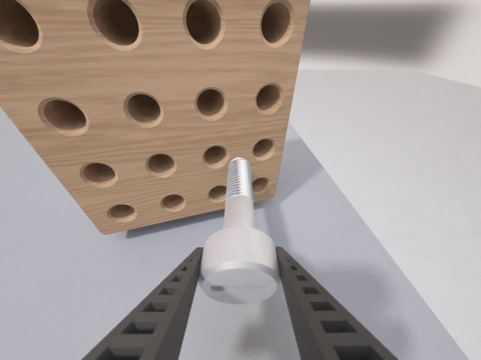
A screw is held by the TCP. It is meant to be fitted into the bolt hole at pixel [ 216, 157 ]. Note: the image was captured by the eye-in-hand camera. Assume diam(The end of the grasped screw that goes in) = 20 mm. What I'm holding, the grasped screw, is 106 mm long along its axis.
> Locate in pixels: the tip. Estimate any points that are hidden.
[239, 166]
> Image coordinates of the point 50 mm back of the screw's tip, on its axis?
[239, 204]
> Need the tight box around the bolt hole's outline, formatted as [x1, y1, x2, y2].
[204, 147, 227, 166]
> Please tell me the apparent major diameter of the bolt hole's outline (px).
23 px
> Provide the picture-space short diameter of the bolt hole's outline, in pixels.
19 px
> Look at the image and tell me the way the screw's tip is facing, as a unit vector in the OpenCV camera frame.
[-0.01, -0.58, 0.81]
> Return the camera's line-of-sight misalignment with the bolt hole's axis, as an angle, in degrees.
34.3°
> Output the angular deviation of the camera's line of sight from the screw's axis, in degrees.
31.6°
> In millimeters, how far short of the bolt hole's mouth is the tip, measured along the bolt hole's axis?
9 mm
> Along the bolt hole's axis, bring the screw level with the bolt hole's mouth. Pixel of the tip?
[236, 161]
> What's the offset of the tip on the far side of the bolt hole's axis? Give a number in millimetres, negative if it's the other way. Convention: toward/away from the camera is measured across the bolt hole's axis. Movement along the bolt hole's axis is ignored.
+13
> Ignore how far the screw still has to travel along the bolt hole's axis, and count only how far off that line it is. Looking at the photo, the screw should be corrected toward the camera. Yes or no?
Yes
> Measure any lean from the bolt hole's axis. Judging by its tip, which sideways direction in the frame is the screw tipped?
Right
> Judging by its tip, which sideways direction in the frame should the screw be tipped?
Left
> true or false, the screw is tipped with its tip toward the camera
false
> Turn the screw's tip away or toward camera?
toward
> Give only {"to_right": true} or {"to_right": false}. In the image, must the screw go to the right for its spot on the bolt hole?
{"to_right": false}
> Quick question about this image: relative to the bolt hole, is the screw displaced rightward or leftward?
It's displaced rightward.
